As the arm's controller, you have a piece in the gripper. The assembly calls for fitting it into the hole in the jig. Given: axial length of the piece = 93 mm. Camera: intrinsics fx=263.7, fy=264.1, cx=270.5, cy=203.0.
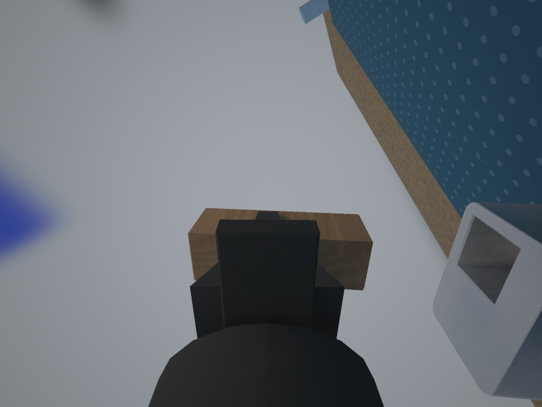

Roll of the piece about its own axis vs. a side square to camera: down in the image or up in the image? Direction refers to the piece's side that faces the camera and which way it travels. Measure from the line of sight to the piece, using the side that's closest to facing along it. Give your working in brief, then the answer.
Across its leading end, its midline runs from (358, 271) to (365, 228)
Square to the camera, that would run from (361, 276) to (361, 225)
So it's rolled about 33° down in the image
Answer: Down

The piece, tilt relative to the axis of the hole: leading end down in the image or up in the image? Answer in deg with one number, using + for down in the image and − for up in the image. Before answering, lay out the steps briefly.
Leading end at (361, 250)
50 mm back along its center line: (272, 245)
If it were straight, that would be at (272, 245)
The difference has a component of 0.3 px down in the image
At about 1.77 px/mm, that's 0.3 / 1.77 = 0.2 mm
Its back end leans asin(0.2 / 50) = 0° that way
Answer: 0

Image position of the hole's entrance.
(482, 257)

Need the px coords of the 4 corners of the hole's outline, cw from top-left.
(473, 216), (518, 249), (492, 304), (455, 264)

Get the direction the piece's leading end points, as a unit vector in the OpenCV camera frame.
[1.00, 0.04, -0.06]

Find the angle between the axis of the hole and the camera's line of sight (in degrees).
55

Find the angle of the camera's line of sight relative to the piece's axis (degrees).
75

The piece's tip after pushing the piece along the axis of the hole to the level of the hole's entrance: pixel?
(484, 257)
